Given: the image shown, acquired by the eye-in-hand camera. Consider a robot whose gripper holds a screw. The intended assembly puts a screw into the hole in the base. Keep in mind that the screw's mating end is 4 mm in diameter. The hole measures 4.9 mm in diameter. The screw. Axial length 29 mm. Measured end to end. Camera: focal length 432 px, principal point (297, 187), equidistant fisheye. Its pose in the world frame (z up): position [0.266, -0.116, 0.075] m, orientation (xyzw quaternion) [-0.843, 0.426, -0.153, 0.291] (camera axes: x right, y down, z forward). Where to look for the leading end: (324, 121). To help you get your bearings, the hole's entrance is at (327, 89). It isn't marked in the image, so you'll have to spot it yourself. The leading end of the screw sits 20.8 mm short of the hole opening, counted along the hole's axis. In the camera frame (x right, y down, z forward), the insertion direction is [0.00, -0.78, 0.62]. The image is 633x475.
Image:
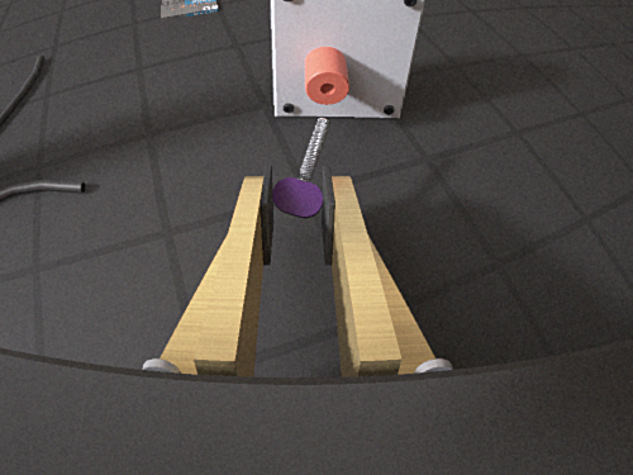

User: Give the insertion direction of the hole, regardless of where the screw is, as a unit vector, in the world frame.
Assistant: [0.81, 0.59, 0.00]
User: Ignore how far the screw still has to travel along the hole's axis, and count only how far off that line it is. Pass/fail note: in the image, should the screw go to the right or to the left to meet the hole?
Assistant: To the right
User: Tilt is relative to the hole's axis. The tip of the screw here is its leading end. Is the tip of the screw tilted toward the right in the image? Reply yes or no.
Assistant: yes
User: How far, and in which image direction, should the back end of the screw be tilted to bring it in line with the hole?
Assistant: 21° to the right
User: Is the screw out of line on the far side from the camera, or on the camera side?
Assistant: On the camera side, 4.9 mm.
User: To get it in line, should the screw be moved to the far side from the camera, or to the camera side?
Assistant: To the far side from the camera, 4.9 mm.
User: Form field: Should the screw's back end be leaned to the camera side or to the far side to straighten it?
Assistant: The back end should be leaned 20° to the camera side.
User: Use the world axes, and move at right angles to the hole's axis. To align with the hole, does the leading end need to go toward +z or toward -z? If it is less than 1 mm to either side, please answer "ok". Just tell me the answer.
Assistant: -z
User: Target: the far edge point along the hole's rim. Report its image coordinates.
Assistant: (327, 94)
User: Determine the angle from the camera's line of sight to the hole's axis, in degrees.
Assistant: 39
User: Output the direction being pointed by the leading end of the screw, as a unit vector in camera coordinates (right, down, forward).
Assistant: [0.32, -0.91, 0.26]
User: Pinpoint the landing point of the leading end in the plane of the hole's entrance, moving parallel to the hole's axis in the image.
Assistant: (321, 77)
